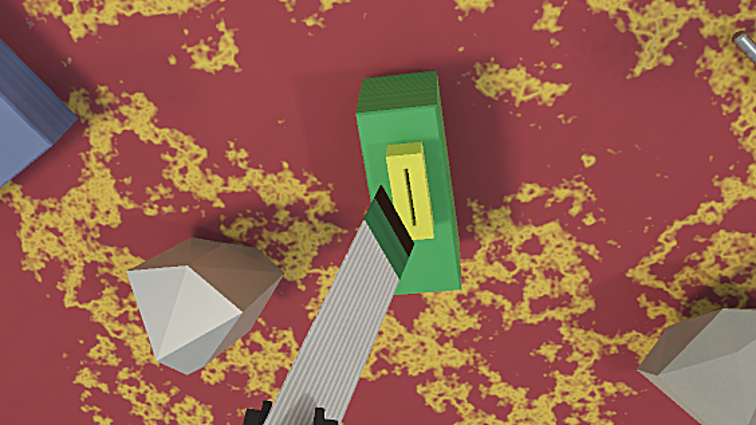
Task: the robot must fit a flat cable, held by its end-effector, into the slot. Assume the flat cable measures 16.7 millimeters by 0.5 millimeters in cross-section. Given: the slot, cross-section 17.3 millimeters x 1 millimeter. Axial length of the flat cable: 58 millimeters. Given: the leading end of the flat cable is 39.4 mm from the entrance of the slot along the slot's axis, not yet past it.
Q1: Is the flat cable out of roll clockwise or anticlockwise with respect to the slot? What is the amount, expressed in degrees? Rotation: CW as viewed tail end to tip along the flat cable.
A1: Anticlockwise, 15°
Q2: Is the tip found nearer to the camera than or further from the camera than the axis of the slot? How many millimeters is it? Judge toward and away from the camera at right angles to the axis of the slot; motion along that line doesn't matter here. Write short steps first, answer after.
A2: Tip at [397, 215], slot at [410, 198]
Gap along the axis ≈ 39.4 mm
Pushed straight in, it lands at [404, 130]
Its miss has a component of 67.5 px nearer to the camera
Scale that way ≈ 3.43 px/mm
Offset = 67.5 / 3.43 = 19.7 mm
So: Nearer, 19.7 mm
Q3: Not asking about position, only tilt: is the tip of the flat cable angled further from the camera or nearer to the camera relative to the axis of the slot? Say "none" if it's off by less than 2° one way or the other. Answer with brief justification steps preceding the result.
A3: Tip at [397, 215]
30 mm back along its center line: [345, 332]
If it were straight, that would be at [390, 309]
The difference has a component of 35.3 px further from the camera
At about 4.59 px/mm, that's 35.3 / 4.59 = 7.7 mm
Its tail end leans asin(7.7 / 30) = 15° that way, so its tip points nearer to the camera
So: Nearer
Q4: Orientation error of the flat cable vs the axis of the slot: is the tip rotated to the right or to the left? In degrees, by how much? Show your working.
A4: Tip at [397, 215]
30 mm back along its center line: [345, 332]
If it were straight, that would be at [390, 309]
The difference has a component of 44.9 px to the left
At about 5.63 px/mm, that's 44.9 / 5.63 = 8.0 mm
Its tail end leans asin(8.0 / 30) = 15° that way, so its tip points to the right
So: Right, 15°
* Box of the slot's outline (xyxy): [403, 169, 416, 226]
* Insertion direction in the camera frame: [0.09, -0.35, 0.93]
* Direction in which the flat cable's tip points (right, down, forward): [0.36, -0.54, 0.76]
